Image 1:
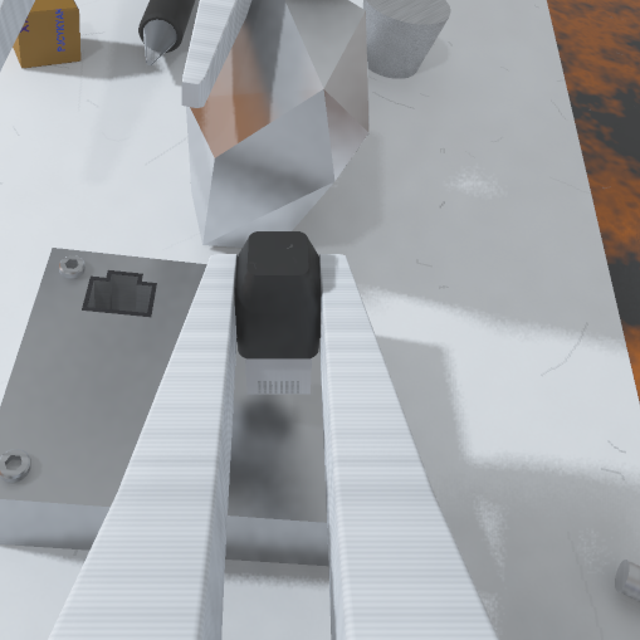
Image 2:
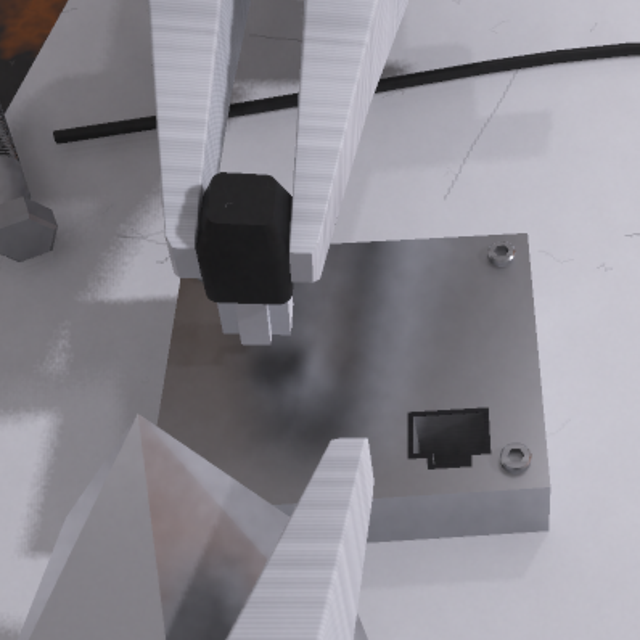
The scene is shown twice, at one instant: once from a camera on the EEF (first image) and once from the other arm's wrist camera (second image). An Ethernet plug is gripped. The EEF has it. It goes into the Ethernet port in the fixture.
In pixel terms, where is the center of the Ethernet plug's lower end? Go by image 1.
[278, 379]
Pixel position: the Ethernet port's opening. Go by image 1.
[120, 296]
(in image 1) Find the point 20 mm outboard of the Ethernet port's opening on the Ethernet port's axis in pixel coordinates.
[121, 230]
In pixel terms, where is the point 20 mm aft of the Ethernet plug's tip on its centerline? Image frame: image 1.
[278, 308]
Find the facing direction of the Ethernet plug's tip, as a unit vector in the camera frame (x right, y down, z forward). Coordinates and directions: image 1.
[0.00, 0.77, 0.64]
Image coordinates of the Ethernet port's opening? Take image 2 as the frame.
[448, 432]
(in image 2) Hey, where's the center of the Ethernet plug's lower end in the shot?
[258, 319]
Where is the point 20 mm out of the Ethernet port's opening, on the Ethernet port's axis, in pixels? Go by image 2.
[440, 371]
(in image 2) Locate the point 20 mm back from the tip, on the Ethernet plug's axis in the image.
[249, 251]
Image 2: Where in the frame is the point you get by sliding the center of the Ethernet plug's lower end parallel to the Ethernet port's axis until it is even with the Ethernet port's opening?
[267, 341]
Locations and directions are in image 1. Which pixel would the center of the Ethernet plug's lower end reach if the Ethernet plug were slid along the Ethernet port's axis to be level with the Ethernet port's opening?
[273, 400]
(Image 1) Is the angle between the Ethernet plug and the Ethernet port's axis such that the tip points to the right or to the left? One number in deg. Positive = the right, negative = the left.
9
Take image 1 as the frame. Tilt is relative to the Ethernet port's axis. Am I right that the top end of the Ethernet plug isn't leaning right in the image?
Yes
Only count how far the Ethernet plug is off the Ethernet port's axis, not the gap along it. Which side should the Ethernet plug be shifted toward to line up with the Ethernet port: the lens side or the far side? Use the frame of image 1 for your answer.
the far side
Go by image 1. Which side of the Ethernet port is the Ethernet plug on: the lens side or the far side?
the lens side
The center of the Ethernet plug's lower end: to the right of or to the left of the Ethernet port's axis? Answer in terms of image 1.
Right
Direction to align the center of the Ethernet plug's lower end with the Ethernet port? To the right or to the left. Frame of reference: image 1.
Left
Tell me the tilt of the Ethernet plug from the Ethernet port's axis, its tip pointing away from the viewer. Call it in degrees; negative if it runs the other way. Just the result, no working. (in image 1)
-2
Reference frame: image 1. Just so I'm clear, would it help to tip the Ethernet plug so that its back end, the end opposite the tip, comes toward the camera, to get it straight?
Yes
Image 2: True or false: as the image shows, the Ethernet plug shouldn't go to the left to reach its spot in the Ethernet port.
True
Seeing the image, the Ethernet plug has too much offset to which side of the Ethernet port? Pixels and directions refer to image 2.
The left
